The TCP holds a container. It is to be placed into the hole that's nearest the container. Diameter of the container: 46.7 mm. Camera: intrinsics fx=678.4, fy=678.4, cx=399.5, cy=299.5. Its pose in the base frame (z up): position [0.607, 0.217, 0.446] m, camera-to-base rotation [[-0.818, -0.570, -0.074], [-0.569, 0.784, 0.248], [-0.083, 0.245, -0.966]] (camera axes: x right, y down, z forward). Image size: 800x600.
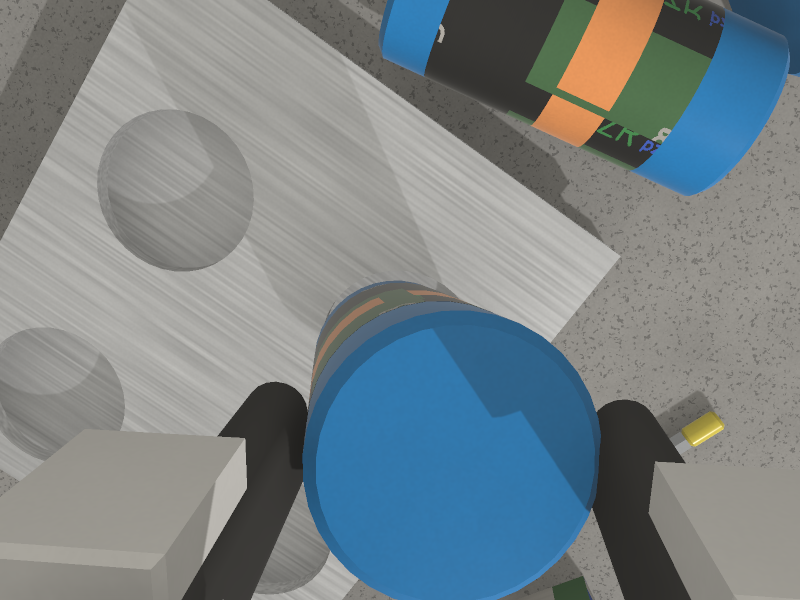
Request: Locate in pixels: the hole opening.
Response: (398,347)
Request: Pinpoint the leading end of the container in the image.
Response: (394,359)
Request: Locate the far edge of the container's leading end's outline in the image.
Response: (377,429)
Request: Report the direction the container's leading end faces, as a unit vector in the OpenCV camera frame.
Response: [-0.11, -0.08, 0.99]
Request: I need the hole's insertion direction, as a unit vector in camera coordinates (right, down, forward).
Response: [0.08, -0.24, 0.97]
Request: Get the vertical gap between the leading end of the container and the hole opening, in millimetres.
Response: 14 mm
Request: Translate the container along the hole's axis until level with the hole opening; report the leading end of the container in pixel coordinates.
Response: (398,345)
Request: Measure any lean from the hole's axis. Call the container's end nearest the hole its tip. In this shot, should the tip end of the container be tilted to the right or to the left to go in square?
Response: It should be tilted to the right.
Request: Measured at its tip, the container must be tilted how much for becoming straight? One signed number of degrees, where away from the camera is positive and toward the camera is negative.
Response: -12°
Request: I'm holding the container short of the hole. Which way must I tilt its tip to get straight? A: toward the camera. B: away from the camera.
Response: A
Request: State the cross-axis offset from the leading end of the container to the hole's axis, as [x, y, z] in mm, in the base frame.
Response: [-0.3, 0.5, 0.0]
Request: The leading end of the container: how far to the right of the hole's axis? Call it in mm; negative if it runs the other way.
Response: 0
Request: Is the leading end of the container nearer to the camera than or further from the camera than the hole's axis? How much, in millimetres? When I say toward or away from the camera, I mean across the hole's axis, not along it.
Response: Nearer, 1 mm
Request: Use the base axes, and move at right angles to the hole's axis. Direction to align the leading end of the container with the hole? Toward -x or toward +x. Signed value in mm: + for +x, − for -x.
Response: 0
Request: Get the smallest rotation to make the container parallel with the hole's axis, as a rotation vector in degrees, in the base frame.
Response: [-14, 3, 0]
